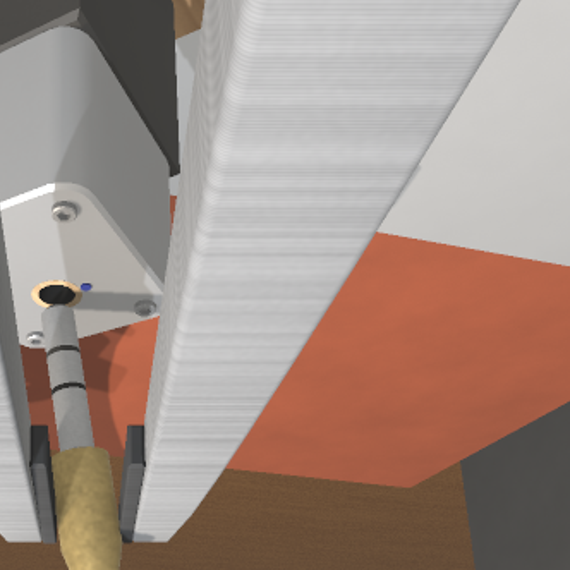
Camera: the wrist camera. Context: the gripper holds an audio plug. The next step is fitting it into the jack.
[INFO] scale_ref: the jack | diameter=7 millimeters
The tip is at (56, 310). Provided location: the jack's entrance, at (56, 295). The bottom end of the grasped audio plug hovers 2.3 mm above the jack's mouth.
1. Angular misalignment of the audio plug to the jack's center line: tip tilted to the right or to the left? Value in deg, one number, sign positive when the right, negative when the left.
-8
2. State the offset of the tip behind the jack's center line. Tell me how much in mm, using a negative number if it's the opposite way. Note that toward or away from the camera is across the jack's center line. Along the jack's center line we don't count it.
1.5
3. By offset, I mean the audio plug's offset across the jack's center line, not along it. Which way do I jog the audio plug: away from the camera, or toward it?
toward
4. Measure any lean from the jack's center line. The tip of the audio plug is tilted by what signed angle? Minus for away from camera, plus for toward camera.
+3°
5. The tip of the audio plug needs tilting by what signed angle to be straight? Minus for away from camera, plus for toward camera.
-3°
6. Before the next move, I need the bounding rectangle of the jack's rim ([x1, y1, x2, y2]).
[38, 284, 75, 305]
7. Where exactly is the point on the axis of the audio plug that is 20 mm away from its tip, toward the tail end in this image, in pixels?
(71, 407)
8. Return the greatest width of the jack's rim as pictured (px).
37
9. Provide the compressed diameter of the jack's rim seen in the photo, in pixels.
21
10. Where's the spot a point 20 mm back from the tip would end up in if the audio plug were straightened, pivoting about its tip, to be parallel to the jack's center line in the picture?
(55, 405)
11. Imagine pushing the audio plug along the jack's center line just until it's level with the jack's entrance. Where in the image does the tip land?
(56, 299)
